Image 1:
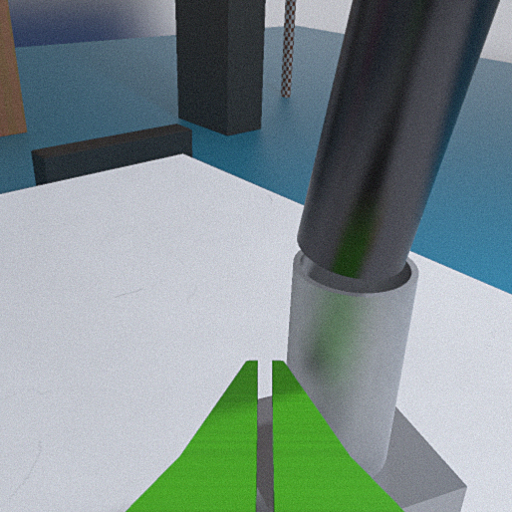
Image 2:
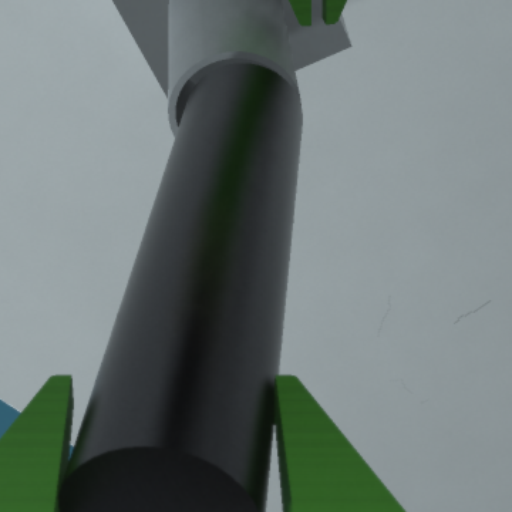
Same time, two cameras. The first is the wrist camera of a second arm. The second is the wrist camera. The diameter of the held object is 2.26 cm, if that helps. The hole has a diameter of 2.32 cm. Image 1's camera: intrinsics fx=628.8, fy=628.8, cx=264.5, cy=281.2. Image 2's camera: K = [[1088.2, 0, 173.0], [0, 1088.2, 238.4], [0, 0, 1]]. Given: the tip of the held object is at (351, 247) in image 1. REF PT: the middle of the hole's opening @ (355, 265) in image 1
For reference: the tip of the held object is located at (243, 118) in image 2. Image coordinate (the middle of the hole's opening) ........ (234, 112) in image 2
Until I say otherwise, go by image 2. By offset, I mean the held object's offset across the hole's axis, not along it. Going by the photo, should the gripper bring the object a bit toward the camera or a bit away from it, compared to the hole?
A bit away from the camera, 1.0 mm.
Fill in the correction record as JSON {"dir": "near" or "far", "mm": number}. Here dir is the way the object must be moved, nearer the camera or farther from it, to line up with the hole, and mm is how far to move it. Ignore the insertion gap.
{"dir": "far", "mm": 1.0}
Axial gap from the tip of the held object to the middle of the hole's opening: 4.6 mm
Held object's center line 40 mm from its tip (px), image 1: (410, 47)
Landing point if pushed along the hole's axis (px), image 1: (348, 267)
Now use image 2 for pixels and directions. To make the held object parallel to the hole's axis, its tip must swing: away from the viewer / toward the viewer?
Toward
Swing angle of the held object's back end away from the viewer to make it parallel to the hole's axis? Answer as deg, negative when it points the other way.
+6
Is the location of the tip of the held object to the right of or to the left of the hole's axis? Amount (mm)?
Right, 1.6 mm
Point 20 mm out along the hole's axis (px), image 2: (239, 166)
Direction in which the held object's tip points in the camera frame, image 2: [0.14, -0.50, 0.85]
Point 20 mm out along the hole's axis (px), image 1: (366, 173)
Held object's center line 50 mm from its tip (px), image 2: (215, 252)
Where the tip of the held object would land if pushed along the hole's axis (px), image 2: (242, 106)
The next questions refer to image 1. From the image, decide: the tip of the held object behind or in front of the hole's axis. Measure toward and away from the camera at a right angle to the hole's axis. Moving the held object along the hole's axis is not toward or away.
In front
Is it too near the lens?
Yes
